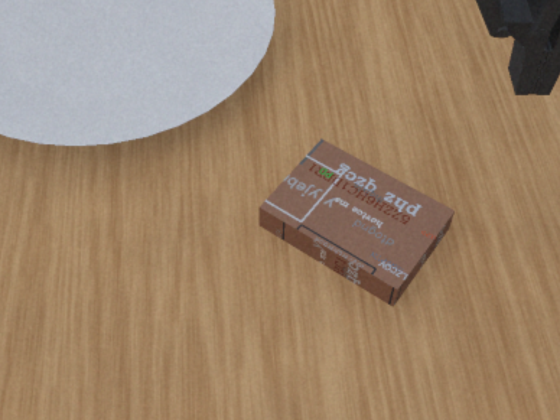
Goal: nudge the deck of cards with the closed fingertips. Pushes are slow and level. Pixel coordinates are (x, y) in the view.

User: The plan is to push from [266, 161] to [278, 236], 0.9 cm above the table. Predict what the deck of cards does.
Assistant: It slides, and turns counterclockwise by about 30° (seen from above).

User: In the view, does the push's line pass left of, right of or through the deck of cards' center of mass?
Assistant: Left of it

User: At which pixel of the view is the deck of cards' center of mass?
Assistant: [355, 218]

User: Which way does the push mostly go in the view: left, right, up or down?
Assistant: down
